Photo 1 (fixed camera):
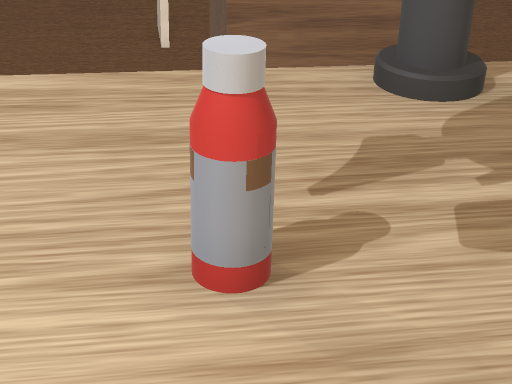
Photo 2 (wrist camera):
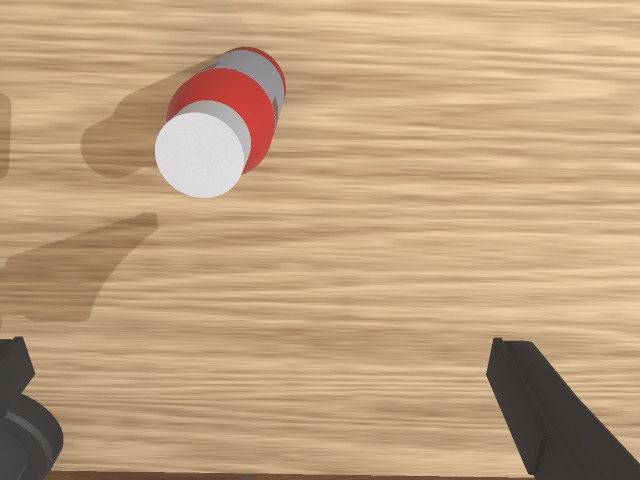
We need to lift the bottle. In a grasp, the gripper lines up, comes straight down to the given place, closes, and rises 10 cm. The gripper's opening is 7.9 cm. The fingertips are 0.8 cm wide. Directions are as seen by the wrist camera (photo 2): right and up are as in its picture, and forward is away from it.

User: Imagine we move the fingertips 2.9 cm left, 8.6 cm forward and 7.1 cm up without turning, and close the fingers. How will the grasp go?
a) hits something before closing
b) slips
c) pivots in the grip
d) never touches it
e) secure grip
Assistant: b
